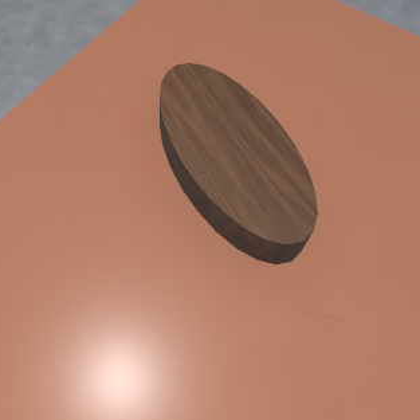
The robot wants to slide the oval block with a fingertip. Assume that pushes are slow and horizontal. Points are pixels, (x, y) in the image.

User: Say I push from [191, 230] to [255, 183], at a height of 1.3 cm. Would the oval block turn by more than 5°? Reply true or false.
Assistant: true
